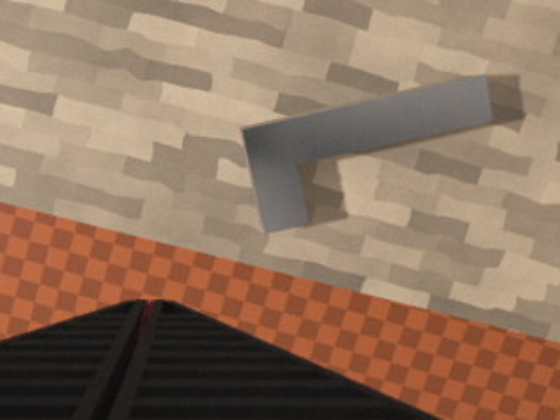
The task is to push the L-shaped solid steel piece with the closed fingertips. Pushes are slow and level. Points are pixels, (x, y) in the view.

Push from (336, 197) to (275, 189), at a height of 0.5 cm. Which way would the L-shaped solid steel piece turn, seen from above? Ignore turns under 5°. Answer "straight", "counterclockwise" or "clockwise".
clockwise
